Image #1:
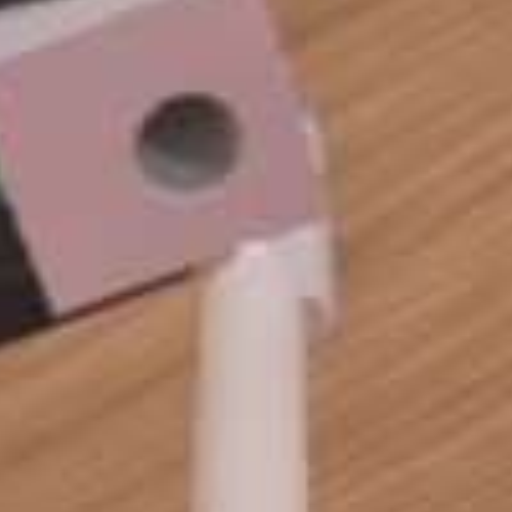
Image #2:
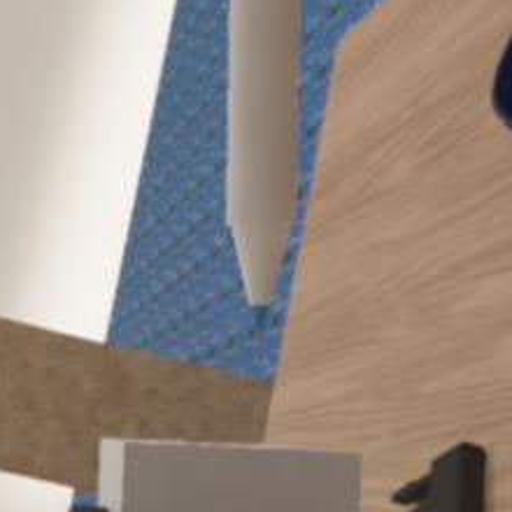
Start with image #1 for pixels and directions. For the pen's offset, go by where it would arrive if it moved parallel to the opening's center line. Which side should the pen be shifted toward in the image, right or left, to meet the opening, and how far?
Left, 4 mm

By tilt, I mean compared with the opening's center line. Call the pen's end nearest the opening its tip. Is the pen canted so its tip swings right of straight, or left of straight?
Right

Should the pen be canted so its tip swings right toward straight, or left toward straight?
Left

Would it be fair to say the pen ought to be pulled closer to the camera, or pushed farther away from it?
pulled
